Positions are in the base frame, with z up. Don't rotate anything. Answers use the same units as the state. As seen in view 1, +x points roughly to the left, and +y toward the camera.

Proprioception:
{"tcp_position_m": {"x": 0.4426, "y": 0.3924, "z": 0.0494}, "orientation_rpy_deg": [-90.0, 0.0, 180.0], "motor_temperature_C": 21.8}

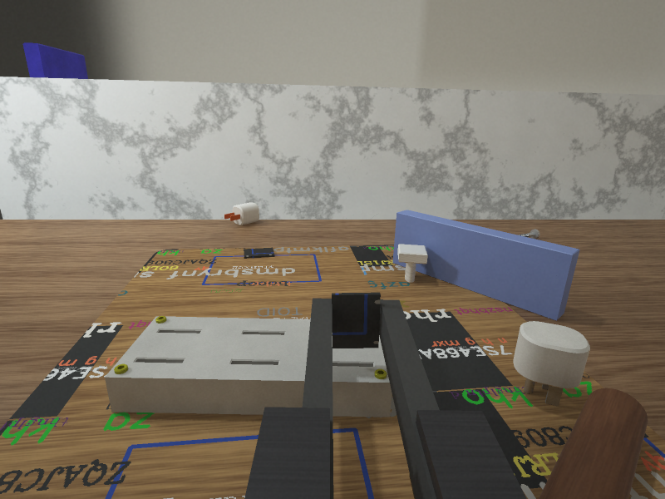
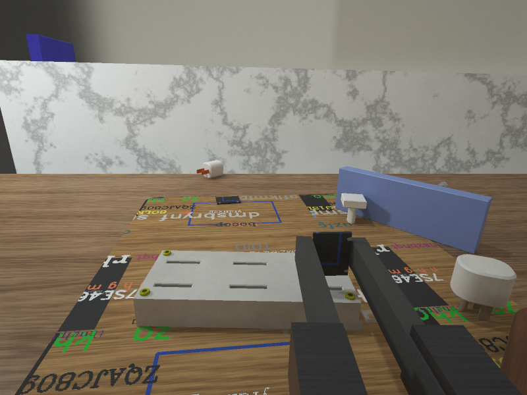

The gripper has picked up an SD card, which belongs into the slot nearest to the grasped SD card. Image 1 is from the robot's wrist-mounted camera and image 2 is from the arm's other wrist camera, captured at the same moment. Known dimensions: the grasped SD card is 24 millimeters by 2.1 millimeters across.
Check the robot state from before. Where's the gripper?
{"x": 0.4426, "y": 0.3924, "z": 0.0494}
